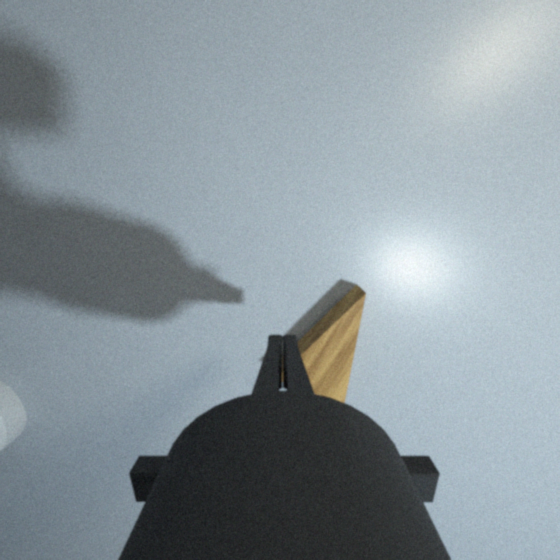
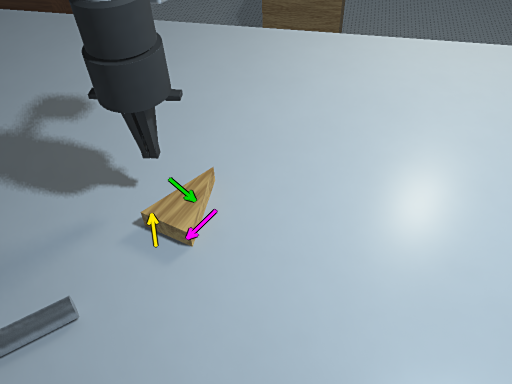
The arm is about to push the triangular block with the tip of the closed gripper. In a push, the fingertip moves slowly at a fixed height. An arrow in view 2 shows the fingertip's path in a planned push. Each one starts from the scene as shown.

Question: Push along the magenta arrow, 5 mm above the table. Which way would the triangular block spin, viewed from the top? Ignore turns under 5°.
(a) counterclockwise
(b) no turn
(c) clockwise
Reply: c

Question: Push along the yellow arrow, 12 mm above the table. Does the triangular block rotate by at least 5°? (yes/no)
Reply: yes

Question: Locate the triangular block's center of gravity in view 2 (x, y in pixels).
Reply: (183, 209)
